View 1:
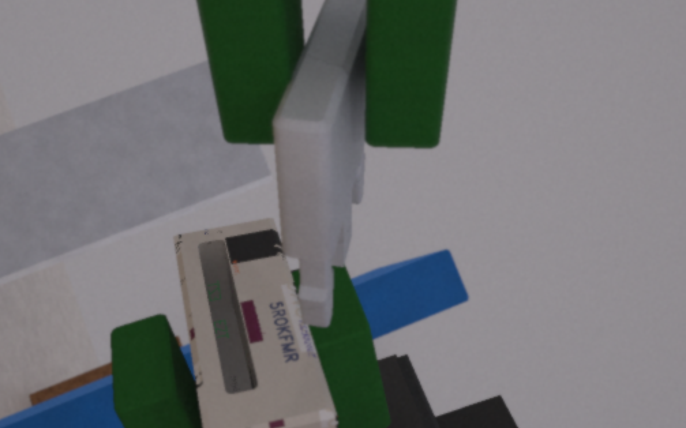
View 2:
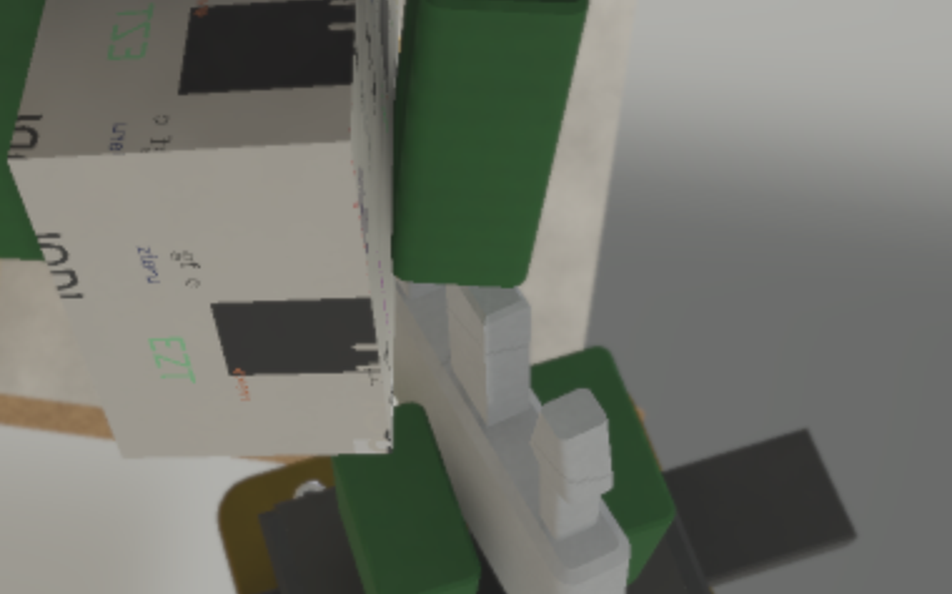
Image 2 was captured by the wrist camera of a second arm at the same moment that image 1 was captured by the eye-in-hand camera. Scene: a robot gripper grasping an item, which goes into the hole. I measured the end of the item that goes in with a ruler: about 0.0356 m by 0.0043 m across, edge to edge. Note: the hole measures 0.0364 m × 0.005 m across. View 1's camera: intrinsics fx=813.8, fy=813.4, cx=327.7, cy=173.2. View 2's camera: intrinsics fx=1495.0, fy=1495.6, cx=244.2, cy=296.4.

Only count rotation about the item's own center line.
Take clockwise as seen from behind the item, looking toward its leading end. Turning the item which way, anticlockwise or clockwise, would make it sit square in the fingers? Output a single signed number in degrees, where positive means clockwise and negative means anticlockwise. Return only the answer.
-8.3
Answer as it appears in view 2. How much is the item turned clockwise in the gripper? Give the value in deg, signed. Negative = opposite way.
-8.3
